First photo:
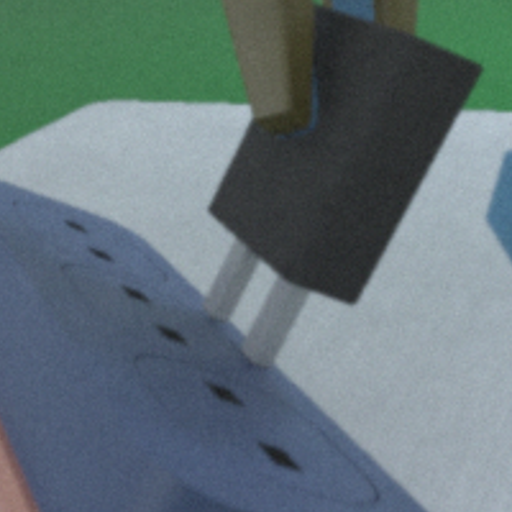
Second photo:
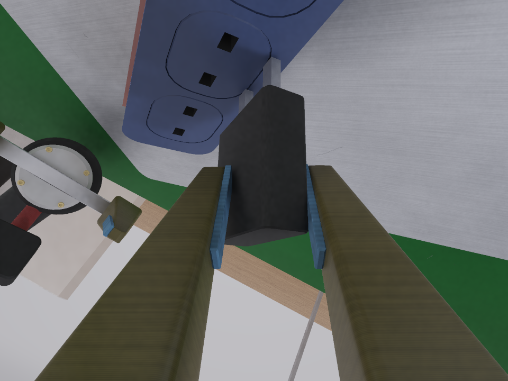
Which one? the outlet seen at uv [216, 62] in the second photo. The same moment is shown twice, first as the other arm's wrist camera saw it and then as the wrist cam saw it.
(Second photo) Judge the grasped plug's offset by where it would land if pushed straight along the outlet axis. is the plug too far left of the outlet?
no

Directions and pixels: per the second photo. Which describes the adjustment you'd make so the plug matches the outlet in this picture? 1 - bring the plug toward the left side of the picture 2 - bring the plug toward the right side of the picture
1

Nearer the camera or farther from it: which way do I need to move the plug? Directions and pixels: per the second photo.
Nearer the camera.

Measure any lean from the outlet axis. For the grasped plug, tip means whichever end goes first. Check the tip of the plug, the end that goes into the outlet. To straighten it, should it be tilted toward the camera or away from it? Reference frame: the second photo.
Away from it

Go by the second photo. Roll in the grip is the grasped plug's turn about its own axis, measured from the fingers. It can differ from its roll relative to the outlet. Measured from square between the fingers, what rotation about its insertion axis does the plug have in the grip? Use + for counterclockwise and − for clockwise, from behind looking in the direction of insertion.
-30°

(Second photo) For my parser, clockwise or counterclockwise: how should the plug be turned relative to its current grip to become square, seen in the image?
counterclockwise

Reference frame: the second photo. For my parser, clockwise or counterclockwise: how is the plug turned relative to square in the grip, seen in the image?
clockwise
